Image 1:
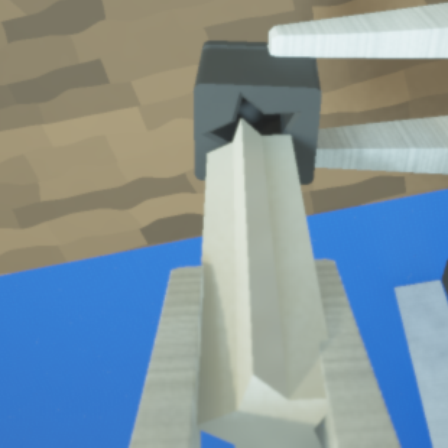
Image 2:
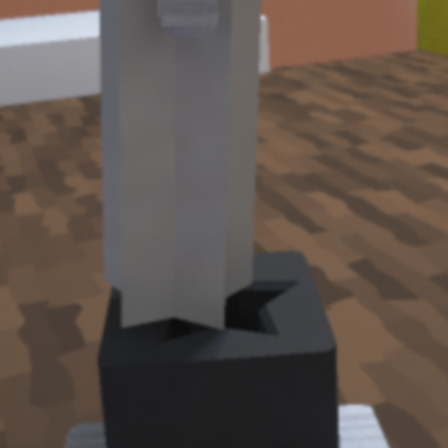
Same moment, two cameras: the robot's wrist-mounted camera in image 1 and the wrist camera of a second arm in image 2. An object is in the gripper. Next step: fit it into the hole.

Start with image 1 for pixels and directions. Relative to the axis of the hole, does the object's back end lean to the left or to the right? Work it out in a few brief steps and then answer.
Tip at [252, 155]
50 mm back along its center line: [264, 328]
If it were straight, that would be at [245, 344]
The difference has a component of 18.0 px to the right
At about 6.04 px/mm, that's 18.0 / 6.04 = 3.0 mm
Its back end leans asin(3.0 / 50) = 3° that way, so its tip points to the left
So: Right
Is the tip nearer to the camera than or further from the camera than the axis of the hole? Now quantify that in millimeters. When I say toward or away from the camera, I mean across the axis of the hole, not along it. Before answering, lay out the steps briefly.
Image 1: tip at [252, 155], hole at [255, 136]
Image 2: tip at [176, 293], hole at [213, 300]
Let g be the gap along the axis, d the offset away from image 1's camera, and s the offset to the right in image 1
s ≈ -0.7 mm
In image 1 it looks 4.6 mm out along the axis: 0.59 g + 0.81 d = 4.6
In image 2 it looks 1.3 mm out along the axis: 0.9 g - 0.01 d - 0.44 s = 1.3
Solving: g = 1.2 mm, d = 4.8 mm
So: Further, 4.8 mm
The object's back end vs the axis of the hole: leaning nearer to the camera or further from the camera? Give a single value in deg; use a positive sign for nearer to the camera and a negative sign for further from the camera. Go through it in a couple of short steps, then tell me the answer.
If it were straight, the object would be seen about 38° from end-on
It's seen about 34° from end-on
Its back end leans 38 - 34 = 4° nearer to the camera, so its tip points further from the camera
So: 4
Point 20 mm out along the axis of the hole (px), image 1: [254, 193]
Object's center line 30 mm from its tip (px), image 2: [178, 78]
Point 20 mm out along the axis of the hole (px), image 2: [204, 158]
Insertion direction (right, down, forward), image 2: [0.06, 0.98, 0.20]
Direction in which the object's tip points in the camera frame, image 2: [-0.02, 0.97, 0.26]
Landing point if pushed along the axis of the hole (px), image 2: [177, 301]
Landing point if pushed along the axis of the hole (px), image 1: [252, 152]
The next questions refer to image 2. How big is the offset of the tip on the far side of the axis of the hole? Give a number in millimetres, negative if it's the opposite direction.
0.8
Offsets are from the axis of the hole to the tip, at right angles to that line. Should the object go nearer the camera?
Yes
